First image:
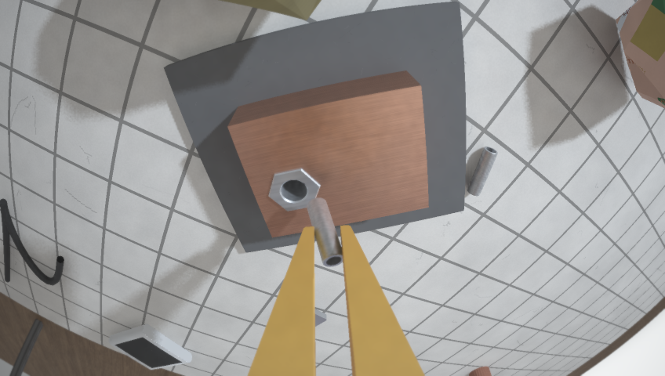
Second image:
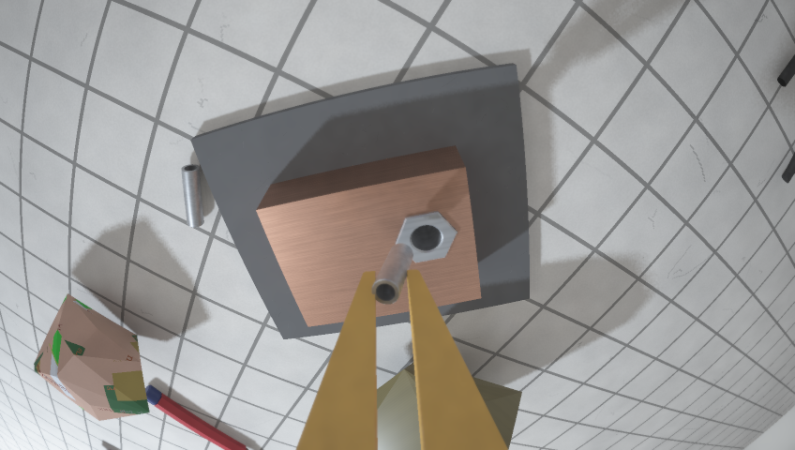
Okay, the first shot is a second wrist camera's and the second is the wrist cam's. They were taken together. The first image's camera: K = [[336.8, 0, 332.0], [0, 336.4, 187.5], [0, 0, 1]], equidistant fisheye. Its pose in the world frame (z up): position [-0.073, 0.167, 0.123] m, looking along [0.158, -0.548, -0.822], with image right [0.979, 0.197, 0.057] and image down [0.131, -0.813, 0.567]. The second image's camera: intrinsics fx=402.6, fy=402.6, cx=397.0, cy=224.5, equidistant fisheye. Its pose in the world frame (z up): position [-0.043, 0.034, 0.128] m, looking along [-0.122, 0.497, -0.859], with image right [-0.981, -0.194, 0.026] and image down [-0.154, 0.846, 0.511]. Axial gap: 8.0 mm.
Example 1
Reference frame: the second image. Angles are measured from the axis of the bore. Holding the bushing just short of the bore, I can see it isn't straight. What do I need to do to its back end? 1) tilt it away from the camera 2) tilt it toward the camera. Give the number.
1
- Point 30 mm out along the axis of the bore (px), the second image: (436, 304)
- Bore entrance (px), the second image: (426, 239)
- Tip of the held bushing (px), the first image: (316, 204)
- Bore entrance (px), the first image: (294, 191)
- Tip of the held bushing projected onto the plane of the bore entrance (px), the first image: (316, 191)
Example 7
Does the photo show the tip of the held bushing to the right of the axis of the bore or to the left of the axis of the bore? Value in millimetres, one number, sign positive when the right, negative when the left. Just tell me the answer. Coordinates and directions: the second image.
-7.9
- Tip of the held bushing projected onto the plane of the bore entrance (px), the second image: (400, 239)
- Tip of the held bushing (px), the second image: (401, 254)
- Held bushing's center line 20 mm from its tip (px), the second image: (387, 286)
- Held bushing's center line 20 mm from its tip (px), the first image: (331, 252)
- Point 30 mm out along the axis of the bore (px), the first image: (290, 251)
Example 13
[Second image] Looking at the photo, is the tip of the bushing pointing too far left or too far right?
It's pointing too far right.
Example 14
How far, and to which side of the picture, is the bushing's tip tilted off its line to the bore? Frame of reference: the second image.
10° to the right
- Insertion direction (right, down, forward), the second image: [-0.03, -0.51, 0.86]
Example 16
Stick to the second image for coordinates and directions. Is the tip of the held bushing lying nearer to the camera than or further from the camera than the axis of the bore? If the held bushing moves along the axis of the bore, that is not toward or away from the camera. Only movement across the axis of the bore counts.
Nearer
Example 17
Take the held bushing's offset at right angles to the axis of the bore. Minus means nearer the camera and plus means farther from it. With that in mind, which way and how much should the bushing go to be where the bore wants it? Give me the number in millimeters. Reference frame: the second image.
+1.0 mm
